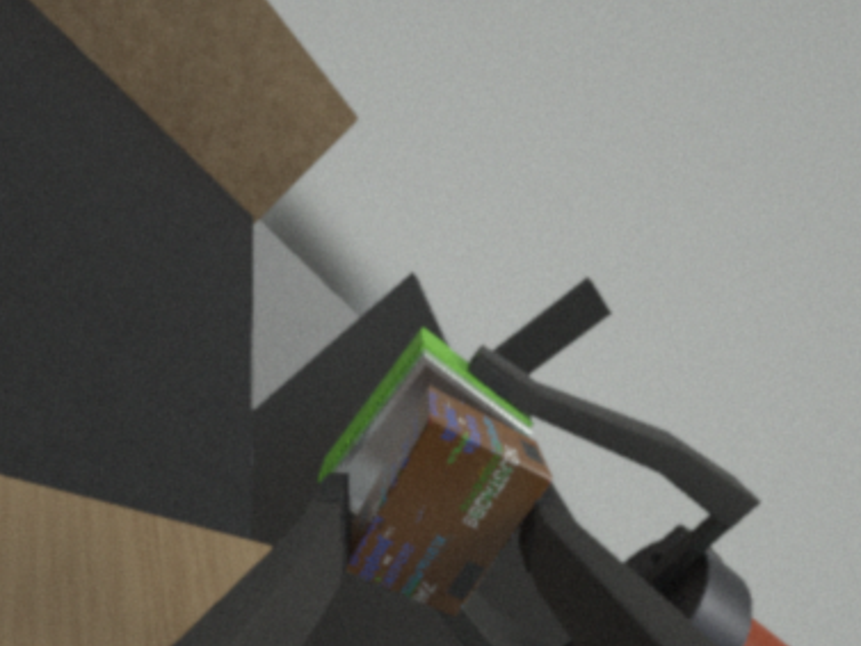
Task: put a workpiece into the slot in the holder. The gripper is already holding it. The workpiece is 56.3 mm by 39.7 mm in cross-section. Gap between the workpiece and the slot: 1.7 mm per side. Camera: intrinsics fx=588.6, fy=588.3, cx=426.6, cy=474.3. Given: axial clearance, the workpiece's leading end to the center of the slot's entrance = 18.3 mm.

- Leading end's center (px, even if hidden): (440, 482)
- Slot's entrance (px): (423, 463)
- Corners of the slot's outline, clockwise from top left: (425, 364), (521, 435), (421, 548), (329, 490)
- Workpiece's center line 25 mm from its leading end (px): (443, 520)
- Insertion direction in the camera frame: [-0.01, -0.44, 0.90]
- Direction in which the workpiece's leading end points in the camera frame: [-0.01, -0.44, 0.90]
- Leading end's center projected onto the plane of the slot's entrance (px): (439, 460)
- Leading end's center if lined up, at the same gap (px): (424, 486)

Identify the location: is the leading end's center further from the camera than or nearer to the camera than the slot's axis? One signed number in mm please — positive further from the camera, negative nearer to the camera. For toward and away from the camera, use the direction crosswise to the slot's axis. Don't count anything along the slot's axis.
-1

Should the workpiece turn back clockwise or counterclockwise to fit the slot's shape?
clockwise

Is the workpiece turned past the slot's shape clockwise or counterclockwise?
counterclockwise

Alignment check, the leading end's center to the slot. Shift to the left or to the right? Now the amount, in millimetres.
Left, 6 mm

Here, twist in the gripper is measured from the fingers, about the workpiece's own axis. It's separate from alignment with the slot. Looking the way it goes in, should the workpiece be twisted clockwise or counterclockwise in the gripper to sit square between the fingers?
It should be twisted counterclockwise in the gripper.

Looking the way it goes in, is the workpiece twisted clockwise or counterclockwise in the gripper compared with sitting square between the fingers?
It's twisted clockwise in the gripper.

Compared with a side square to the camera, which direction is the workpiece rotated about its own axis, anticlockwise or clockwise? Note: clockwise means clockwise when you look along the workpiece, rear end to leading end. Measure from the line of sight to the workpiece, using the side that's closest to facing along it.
Clockwise
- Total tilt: 0°
